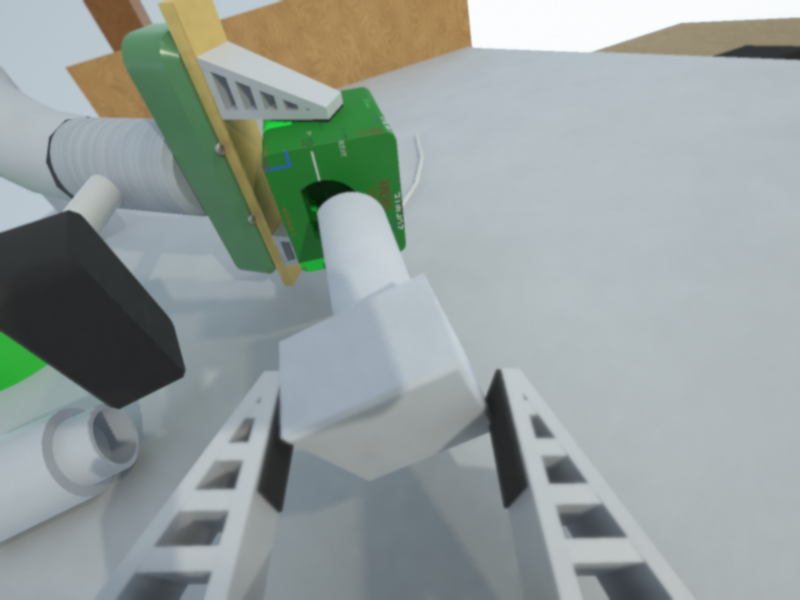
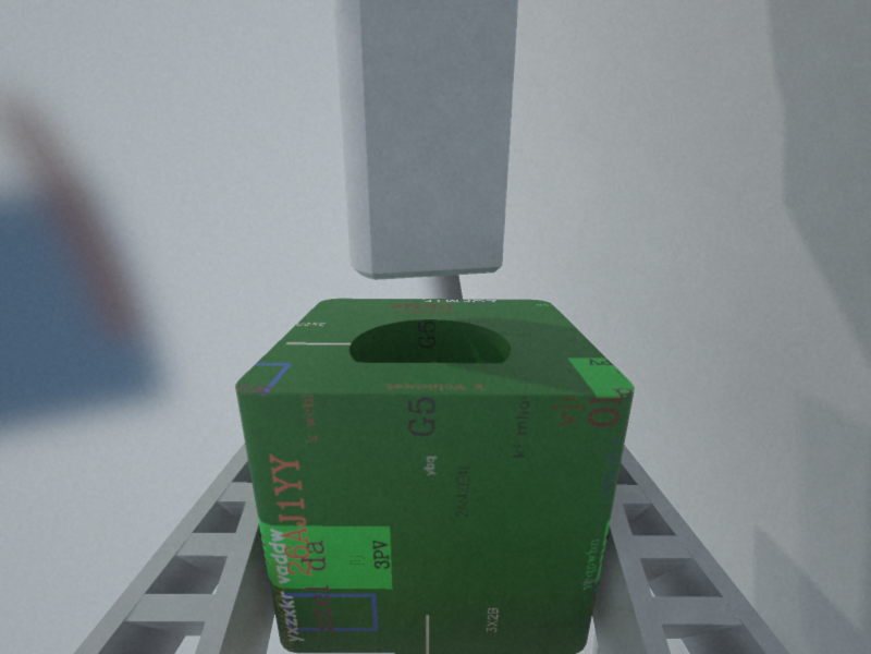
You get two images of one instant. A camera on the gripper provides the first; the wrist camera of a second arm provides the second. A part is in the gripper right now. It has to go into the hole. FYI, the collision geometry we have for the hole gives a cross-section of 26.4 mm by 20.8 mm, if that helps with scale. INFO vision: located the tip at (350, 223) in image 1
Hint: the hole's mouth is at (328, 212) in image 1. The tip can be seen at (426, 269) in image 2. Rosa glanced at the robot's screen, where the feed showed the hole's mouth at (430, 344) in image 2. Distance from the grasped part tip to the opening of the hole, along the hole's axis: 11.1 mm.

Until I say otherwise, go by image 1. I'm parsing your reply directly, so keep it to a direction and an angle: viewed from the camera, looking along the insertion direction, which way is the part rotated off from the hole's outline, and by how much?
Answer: counterclockwise 17.7°
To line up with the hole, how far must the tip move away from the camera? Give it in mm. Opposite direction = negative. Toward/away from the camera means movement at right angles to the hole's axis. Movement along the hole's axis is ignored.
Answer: 0.9
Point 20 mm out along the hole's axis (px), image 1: (334, 243)
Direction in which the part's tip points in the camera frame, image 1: [-0.24, -0.70, 0.67]
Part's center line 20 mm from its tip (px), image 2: (426, 142)
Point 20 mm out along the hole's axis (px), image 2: (430, 219)
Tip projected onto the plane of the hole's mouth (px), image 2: (426, 329)
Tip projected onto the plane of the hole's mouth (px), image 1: (346, 206)
